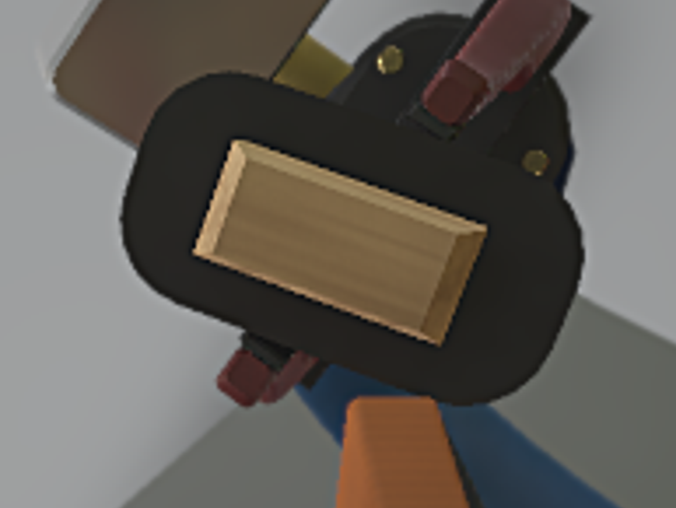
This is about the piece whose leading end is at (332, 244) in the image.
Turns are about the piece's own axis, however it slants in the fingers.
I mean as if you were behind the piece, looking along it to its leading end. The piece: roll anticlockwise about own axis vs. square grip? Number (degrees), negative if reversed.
-16
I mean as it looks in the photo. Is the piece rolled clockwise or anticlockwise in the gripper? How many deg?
16° anticlockwise
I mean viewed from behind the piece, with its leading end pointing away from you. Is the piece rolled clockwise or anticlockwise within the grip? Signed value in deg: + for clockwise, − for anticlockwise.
16
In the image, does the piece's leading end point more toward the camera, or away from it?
Toward
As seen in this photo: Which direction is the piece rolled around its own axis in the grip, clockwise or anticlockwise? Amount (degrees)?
16° anticlockwise
